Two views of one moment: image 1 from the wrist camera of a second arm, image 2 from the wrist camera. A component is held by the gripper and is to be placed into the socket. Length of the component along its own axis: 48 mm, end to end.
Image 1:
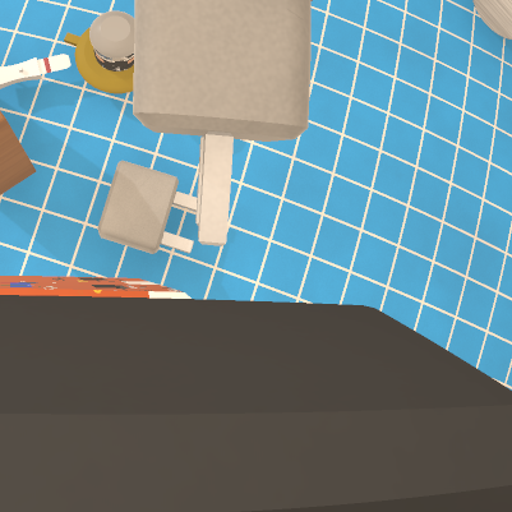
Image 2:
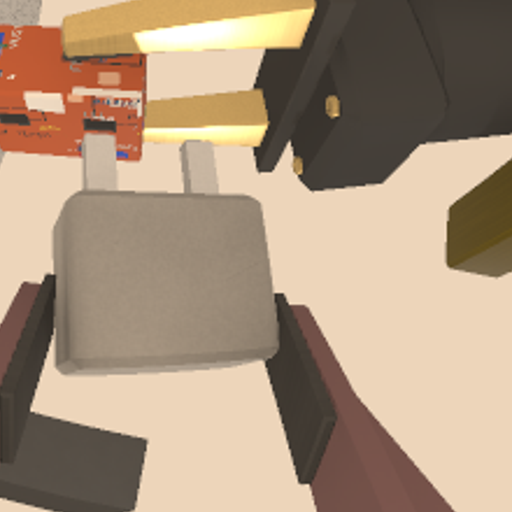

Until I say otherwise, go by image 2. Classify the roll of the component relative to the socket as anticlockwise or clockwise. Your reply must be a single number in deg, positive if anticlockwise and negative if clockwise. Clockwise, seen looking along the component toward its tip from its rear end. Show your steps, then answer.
Across its tip, its midline runs from (83, 136) to (208, 143)
Matched to the socket, that would run from (82, 144) to (212, 135)
So it's rolled about 16° clockwise
So: -16
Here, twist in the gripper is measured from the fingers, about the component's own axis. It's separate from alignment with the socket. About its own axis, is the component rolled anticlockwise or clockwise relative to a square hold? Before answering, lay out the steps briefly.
Across its tip, its midline runs from (83, 136) to (208, 143)
Square in the fingers, that would run from (82, 143) to (212, 137)
So it's rolled about 13° clockwise
So: clockwise
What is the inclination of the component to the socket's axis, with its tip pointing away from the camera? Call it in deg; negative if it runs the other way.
+1
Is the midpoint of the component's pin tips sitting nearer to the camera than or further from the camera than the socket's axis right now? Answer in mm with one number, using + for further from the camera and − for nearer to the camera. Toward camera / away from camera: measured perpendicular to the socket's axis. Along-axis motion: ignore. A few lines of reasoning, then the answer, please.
Image 2: tip at (148, 140), socket at (56, 122)
Image 1: tip at (208, 233), socket at (100, 282)
Let g be the gap along the axis, d the offset away from image 2's camera, and s the offset to the right in image 2
s ≈ 21.6 mm
In image 2 it looks 0.5 mm out along the axis: 0.89 g + 0.45 d - 0.04 s = 0.5
In image 1 it looks 17.8 mm across the axis (right is positive): -1.0 d + 0.03 s = 17.8
Solving: g = 10.2 mm, d = -17.2 mm
So: -17.2
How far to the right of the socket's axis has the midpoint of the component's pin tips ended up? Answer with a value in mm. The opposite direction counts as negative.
+21.6
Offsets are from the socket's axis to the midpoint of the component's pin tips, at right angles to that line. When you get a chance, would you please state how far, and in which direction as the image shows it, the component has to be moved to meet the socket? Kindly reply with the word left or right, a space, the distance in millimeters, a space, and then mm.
left 21.6 mm
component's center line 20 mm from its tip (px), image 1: (215, 112)
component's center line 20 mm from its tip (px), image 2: (155, 229)
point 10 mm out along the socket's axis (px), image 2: (49, 158)
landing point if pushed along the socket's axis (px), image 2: (151, 99)
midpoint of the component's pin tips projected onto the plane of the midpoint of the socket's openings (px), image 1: (206, 294)
